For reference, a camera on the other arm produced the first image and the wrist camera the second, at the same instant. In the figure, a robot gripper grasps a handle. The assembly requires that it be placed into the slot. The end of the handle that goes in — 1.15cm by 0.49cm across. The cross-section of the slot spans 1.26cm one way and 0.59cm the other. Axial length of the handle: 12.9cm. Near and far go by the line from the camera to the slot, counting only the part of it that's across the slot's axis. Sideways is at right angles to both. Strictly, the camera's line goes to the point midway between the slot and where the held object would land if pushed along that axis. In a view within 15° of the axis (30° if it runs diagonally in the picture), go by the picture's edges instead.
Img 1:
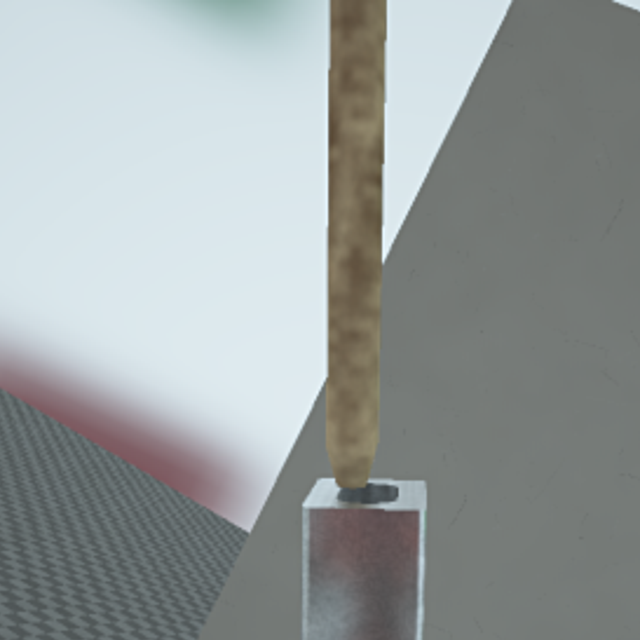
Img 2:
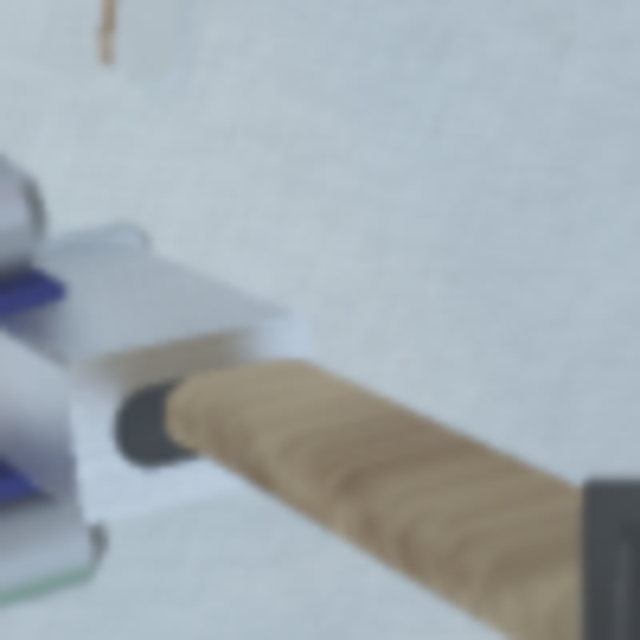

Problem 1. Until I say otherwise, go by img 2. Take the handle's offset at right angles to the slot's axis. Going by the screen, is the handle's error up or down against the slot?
The error is up on the screen.

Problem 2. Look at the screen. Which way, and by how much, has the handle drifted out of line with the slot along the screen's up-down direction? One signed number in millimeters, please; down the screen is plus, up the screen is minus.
-2.5 mm

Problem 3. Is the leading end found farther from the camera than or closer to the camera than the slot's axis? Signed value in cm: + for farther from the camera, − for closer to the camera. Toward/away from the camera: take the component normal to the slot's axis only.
+0.04
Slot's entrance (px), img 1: (368, 492)
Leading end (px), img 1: (352, 482)
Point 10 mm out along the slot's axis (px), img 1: (370, 391)
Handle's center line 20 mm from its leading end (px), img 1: (355, 277)
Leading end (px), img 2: (223, 390)
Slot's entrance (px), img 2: (197, 417)
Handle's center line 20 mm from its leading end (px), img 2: (340, 452)
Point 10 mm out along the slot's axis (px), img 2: (252, 448)
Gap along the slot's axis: 0.07 cm
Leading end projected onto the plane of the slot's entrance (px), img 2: (219, 388)
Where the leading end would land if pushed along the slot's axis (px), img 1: (352, 489)

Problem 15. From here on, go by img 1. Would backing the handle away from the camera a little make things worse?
Yes
